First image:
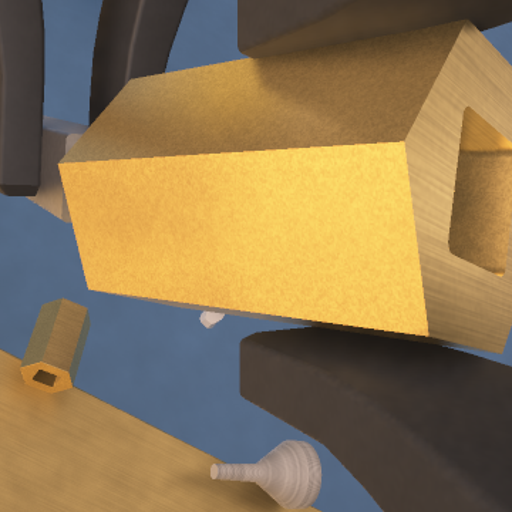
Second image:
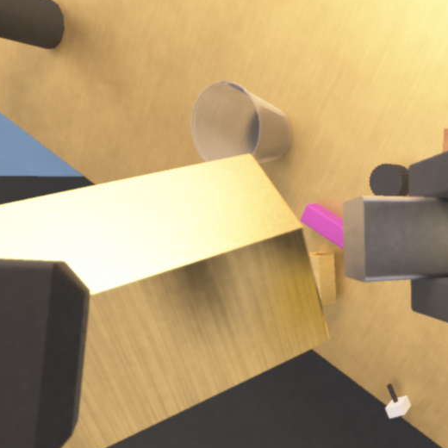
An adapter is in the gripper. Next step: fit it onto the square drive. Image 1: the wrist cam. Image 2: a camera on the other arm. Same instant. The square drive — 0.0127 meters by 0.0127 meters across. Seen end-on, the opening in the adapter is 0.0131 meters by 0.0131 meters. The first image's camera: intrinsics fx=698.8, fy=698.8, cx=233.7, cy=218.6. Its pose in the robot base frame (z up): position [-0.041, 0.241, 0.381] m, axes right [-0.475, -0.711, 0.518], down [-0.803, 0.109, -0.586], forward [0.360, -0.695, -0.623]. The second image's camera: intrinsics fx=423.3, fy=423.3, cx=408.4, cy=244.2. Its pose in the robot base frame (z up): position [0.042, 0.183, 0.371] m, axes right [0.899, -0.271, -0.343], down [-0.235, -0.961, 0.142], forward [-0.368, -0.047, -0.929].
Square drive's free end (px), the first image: [106, 179]
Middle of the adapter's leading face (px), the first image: [154, 197]
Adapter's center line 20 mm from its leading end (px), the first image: [270, 196]
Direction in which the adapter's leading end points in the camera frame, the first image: [-0.74, -0.02, 0.67]
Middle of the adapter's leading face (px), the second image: [279, 258]
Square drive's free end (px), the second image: [352, 239]
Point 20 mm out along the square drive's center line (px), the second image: [214, 241]
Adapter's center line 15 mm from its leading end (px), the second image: [171, 296]
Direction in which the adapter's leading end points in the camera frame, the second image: [0.80, -0.32, 0.51]
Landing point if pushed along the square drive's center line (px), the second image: [352, 256]
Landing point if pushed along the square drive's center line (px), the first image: [123, 185]
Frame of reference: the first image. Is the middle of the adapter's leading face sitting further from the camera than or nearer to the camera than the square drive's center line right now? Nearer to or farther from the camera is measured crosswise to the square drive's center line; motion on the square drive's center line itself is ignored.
Further
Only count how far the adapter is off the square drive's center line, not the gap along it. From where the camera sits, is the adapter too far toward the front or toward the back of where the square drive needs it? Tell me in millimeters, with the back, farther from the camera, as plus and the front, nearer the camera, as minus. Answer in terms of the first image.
+2.8 mm
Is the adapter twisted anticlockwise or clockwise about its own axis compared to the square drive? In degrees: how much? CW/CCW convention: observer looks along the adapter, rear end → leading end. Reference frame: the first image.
Clockwise, 15°
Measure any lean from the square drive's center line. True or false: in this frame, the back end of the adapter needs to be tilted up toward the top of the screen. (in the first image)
False
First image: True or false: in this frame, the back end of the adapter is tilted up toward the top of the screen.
True
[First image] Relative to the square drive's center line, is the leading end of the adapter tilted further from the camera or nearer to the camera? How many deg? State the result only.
Nearer, 13°
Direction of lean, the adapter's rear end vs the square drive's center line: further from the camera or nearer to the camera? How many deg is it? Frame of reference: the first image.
Further, 13°
